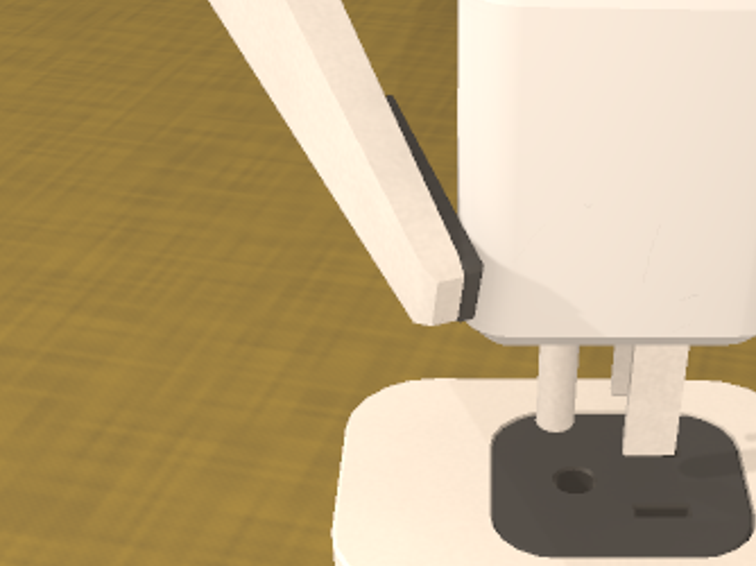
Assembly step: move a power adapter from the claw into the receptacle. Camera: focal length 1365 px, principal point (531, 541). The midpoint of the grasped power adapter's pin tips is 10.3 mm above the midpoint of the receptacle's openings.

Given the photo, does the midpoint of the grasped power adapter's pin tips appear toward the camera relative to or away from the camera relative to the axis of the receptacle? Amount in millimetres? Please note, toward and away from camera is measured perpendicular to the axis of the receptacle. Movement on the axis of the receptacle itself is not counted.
2.0 mm toward
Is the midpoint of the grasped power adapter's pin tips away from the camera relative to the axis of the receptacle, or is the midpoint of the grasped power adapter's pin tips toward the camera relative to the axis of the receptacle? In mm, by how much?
2.0 mm toward
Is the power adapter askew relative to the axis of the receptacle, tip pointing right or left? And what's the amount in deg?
1.1° left
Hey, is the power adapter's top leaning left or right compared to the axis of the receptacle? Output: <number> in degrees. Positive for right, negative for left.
1.1
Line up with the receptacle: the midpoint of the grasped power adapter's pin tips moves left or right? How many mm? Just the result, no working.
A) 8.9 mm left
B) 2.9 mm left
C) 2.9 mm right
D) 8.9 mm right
C
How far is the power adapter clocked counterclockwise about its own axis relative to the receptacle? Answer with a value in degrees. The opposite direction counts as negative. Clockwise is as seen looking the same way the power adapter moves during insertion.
2.5
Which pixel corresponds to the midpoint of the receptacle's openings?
(619, 479)
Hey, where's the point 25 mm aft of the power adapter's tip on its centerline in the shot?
(617, 246)
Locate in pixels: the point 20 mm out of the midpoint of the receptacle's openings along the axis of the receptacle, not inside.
(629, 350)
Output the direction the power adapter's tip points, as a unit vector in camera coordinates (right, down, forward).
[-0.04, 0.75, 0.66]
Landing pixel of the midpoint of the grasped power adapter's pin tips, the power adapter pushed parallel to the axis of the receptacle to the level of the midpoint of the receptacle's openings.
(596, 487)
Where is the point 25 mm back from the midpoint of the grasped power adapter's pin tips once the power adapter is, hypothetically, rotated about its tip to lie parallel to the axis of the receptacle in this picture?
(612, 244)
